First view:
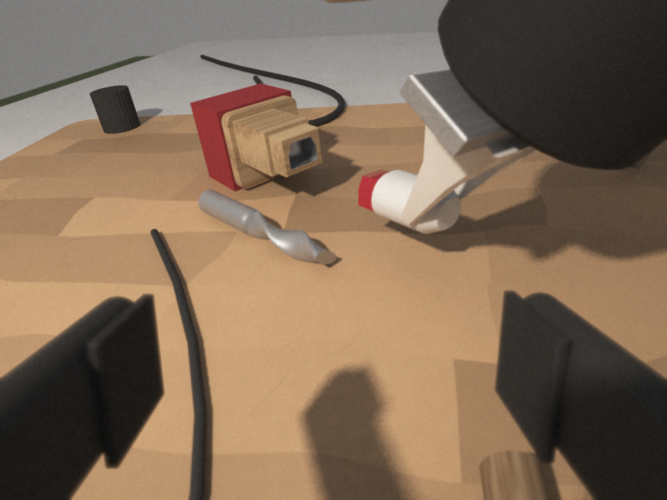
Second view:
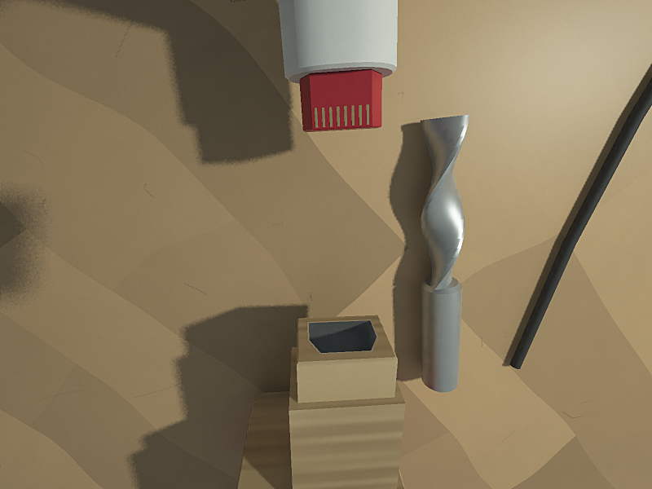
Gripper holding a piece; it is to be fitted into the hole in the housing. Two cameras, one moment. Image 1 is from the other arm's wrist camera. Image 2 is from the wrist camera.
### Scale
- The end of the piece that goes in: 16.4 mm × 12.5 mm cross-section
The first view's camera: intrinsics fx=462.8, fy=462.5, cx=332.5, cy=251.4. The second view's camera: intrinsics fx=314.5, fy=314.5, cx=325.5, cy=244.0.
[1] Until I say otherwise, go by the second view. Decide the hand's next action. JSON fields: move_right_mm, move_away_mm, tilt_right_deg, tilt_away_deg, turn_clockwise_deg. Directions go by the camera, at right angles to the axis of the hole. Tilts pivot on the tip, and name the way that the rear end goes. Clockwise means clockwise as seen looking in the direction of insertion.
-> {"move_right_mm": 0.9, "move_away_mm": -3.7, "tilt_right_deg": 3, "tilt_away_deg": 0, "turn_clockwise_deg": -7}
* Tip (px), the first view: [371, 186]
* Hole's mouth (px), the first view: [302, 152]
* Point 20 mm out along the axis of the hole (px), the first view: [328, 162]
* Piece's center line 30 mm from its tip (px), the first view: [428, 206]
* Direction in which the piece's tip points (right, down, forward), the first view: [-0.67, -0.35, 0.65]
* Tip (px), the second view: [342, 129]
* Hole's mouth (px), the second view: [342, 335]
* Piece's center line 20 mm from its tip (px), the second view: [338, 18]
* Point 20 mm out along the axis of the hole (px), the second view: [344, 260]
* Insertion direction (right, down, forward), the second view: [0.00, 0.95, 0.32]
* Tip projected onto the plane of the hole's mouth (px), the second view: [339, 327]
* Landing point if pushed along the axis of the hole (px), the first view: [304, 159]
